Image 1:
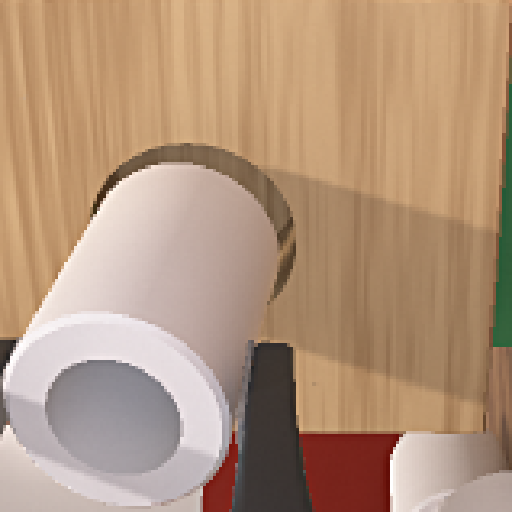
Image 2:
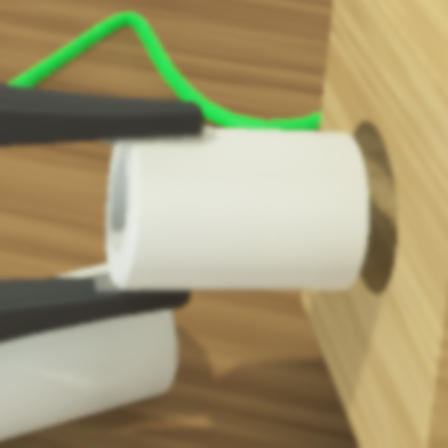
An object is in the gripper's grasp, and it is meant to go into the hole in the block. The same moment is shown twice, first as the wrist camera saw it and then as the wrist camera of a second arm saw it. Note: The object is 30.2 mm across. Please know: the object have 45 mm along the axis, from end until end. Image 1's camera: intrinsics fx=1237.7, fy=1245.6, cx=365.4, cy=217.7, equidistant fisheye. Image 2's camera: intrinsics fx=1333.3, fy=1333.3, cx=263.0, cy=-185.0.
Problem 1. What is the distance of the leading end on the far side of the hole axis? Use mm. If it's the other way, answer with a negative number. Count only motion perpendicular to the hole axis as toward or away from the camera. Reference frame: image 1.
-1
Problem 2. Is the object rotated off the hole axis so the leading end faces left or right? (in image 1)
Right
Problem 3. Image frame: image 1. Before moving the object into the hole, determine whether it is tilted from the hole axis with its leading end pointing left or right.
Right
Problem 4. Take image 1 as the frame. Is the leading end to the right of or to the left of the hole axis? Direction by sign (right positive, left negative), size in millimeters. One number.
-1
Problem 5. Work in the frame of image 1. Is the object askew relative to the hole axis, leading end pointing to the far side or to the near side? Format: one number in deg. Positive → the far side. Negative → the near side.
-1
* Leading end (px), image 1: (184, 251)
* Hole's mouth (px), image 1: (191, 240)
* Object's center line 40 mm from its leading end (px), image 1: (123, 394)
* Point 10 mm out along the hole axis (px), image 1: (184, 270)
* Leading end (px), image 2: (342, 210)
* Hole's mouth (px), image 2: (369, 206)
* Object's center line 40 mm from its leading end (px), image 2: (147, 205)
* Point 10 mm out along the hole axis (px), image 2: (322, 208)
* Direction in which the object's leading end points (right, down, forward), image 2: [0.96, 0.10, 0.26]
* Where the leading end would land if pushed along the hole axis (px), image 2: (372, 208)
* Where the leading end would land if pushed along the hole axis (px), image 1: (189, 232)
